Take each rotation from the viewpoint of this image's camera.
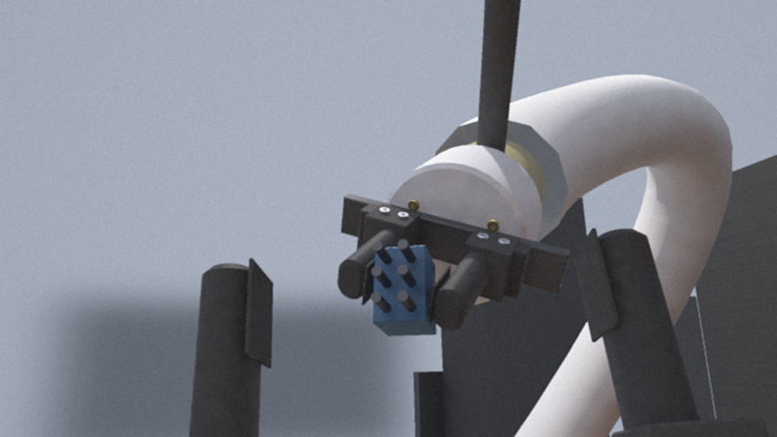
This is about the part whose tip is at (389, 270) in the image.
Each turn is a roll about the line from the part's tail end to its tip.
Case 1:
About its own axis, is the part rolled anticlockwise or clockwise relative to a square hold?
anticlockwise
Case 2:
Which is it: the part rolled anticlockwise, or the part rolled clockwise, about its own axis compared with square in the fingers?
anticlockwise
